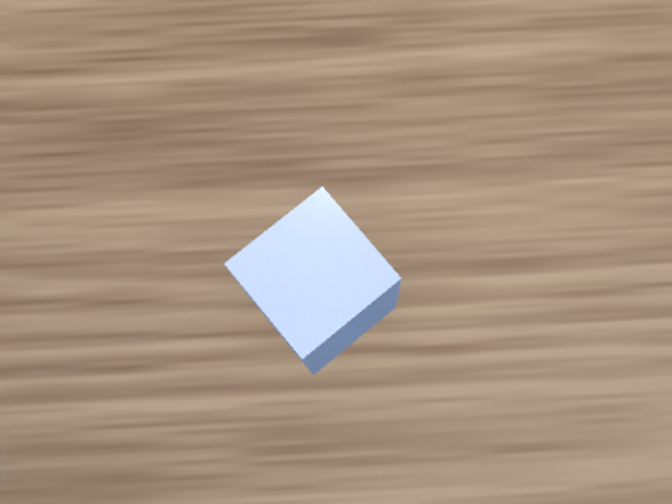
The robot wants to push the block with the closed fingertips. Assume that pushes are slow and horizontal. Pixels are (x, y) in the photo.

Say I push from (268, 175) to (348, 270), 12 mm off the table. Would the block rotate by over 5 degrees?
Yes
